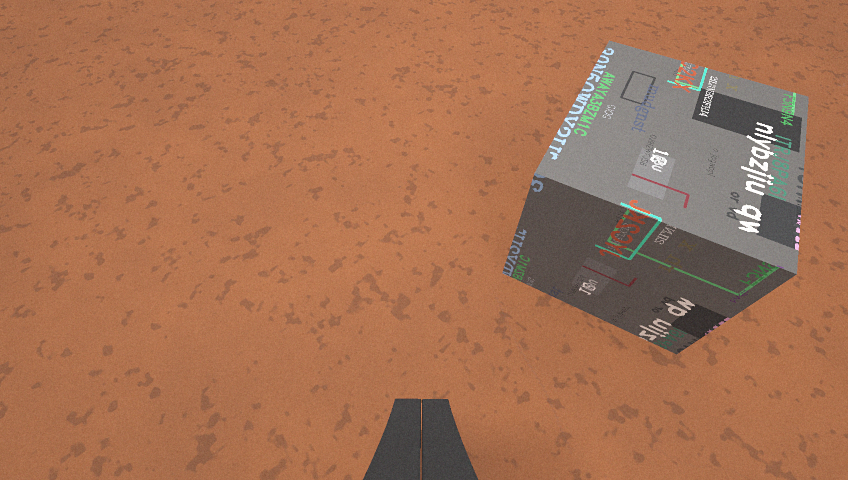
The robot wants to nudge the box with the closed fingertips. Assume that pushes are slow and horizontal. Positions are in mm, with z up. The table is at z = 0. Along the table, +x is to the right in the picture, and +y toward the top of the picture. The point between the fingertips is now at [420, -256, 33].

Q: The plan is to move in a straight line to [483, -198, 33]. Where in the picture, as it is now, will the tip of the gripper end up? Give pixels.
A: [606, 227]

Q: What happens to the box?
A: It slides along with almost no turn.
